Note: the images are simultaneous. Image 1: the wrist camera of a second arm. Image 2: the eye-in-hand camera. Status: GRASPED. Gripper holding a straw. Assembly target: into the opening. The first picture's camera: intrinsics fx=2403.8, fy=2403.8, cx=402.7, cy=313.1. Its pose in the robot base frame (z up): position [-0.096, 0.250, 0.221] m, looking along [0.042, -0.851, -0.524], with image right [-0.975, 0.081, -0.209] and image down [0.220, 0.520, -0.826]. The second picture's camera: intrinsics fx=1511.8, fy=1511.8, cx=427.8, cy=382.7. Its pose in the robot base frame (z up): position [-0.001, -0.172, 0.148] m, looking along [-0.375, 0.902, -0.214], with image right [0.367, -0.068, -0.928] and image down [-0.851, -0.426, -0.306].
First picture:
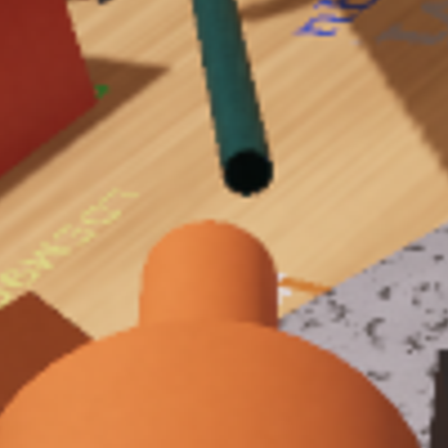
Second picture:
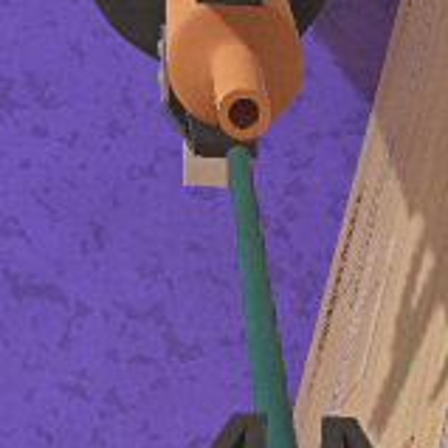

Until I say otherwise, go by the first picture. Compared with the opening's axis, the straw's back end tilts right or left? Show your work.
Tip at (247, 172)
30 mm back along its center line: (220, 36)
If it were straight, that would be at (246, 41)
The difference has a component of 26.2 px left
At about 11.3 px/mm, that's 26.2 / 11.3 = 2.3 mm
Its back end leans asin(2.3 / 30) = 4° that way, so its tip points right
Answer: left
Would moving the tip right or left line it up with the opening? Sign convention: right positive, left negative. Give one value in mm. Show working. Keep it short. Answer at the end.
Tip at (247, 172), opening at (209, 282)
Gap along the axis ≈ 16.6 mm
Pushed straight in, it lands at (248, 262)
Its miss has a component of 38.7 px right
Scale that way ≈ 14.02 px/mm
Offset = 38.7 / 14.02 = 2.8 mm
Answer: -2.8
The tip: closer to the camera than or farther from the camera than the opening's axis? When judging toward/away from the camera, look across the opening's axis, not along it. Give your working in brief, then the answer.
The first picture: tip at (247, 172), opening at (209, 282)
The second picture: tip at (238, 157), opening at (244, 114)
Let g be the gap along the axis, d the offset away from the first picture's camera, and s the offset to the right in the first picture
s ≈ 2.8 mm
In the first picture it looks 8.6 mm out along the axis: 0.43 g - 0.9 d + 0.02 s = 8.6
In the second picture it looks -2.2 mm across the axis (right is positive): 0.98 d - 0.22 s = -2.2
Solving: g = 16.5 mm, d = -1.6 mm
Answer: closer
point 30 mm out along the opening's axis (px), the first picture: (213, 127)
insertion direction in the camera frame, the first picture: [0.06, 0.44, -0.90]
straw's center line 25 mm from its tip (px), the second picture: (243, 195)
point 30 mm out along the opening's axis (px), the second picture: (252, 167)
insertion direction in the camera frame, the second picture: [-0.15, -0.45, 0.88]
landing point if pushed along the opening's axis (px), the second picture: (234, 127)
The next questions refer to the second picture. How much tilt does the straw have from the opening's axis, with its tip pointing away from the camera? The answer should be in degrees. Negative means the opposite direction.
+5
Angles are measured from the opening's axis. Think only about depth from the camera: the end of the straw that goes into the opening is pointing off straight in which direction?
Away from the camera
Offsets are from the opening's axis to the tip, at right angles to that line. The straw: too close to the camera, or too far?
Too far
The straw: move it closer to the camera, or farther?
Closer
